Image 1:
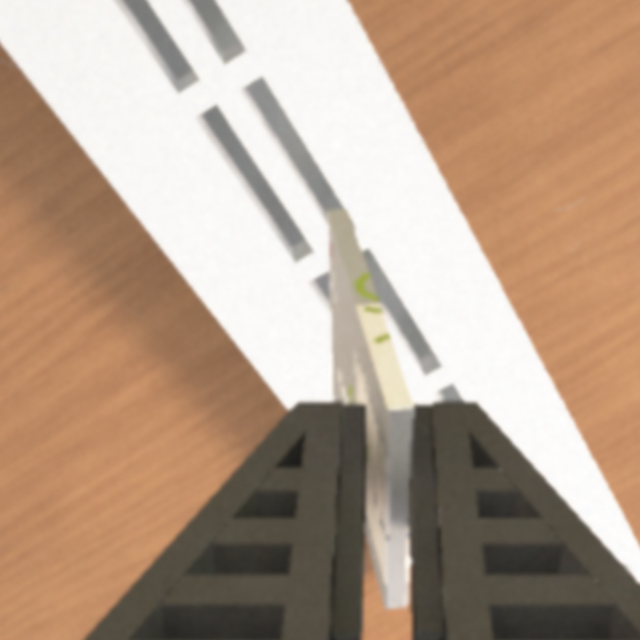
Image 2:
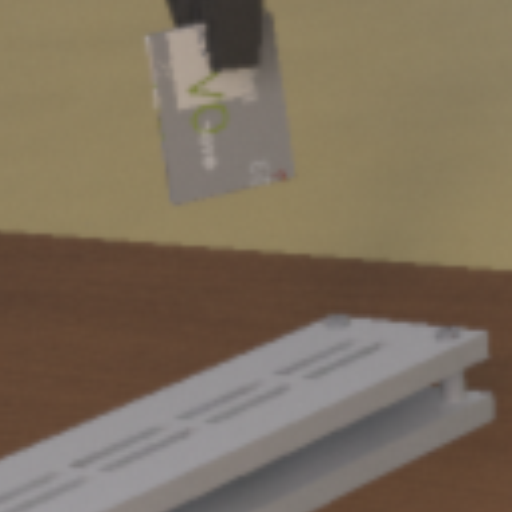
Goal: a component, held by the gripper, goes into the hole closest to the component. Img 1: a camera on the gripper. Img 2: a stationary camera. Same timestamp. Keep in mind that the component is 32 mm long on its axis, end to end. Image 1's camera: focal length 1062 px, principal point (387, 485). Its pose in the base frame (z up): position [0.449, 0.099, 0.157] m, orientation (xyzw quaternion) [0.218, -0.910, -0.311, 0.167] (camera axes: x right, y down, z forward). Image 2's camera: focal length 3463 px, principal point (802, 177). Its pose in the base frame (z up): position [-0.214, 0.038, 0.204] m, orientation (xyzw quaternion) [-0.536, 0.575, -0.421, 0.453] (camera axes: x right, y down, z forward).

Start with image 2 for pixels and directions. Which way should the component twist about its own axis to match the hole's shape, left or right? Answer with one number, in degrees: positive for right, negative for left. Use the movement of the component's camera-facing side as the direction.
28
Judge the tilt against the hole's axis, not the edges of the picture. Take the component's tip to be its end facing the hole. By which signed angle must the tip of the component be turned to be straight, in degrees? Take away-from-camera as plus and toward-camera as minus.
-2°
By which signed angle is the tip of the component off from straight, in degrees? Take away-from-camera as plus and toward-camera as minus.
+2°
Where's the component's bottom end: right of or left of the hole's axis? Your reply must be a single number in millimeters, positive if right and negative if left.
0.8
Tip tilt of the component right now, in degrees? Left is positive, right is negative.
-2°
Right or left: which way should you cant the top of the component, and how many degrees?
Right, 2 degrees
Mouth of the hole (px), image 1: (301, 162)
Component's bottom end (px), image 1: (339, 310)
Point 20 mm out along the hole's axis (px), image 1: (319, 229)
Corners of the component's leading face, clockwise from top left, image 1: (326, 209), (347, 207), (350, 397), (332, 399)
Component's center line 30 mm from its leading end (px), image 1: (394, 501)
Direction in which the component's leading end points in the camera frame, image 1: [-0.19, -0.67, 0.72]
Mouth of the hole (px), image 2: (253, 402)
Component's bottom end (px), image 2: (233, 190)
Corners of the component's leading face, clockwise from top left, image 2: (170, 204), (291, 175), (295, 177), (174, 206)
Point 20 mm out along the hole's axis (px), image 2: (241, 300)
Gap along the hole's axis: 40.8 mm
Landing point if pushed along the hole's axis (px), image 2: (257, 401)
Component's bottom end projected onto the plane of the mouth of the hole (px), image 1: (298, 155)
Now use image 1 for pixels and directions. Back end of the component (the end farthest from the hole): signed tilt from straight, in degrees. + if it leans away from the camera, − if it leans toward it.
3°
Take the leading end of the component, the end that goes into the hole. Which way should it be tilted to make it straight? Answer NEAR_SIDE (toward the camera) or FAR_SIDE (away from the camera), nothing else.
FAR_SIDE
